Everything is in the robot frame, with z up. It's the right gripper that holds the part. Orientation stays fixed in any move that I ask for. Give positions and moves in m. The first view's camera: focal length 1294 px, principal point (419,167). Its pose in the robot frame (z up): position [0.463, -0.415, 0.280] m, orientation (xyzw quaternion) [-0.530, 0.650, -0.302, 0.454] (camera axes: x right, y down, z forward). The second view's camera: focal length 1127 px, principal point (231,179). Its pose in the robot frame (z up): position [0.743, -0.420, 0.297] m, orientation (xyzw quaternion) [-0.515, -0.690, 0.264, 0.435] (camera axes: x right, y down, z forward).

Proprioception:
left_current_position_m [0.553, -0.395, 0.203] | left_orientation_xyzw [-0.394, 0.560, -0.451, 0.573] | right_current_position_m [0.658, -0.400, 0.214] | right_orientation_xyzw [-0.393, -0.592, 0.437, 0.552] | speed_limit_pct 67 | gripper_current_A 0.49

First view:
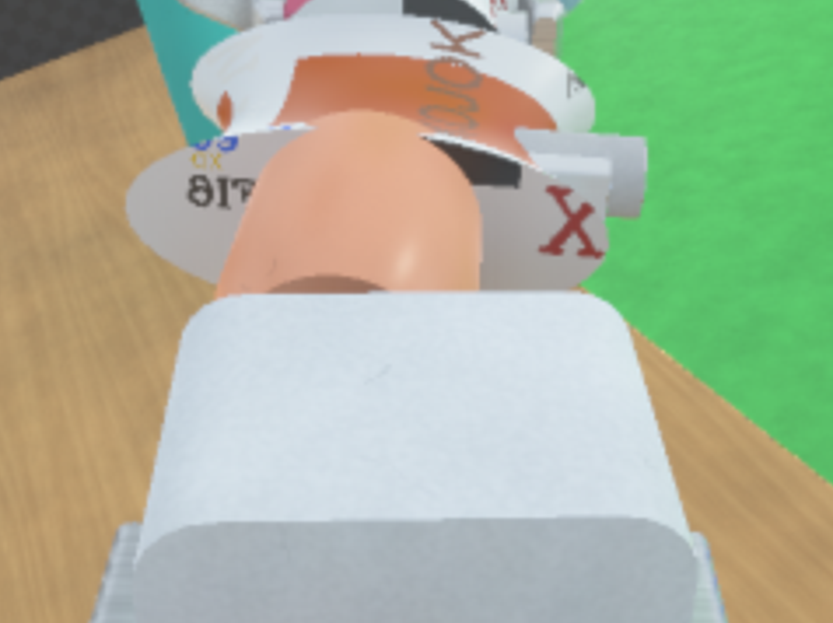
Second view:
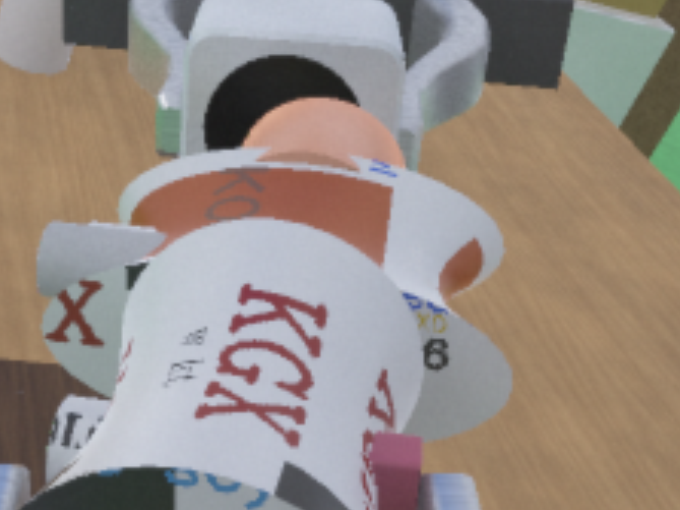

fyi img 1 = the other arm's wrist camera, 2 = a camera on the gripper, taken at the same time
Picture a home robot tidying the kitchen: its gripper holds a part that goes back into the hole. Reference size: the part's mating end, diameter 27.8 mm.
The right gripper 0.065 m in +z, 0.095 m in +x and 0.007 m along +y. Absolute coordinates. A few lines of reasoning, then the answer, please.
Now at [0.658, -0.400, 0.214]
Move by [0.095, 0.007, 0.065]
x: 0.658 + 0.095 = 0.753
y: -0.400 + 0.007 = -0.393
z: 0.214 + 0.065 = 0.279
Final answer: [0.753, -0.393, 0.279]
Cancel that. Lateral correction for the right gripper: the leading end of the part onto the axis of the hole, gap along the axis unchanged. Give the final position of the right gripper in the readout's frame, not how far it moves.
[0.658, -0.407, 0.212]
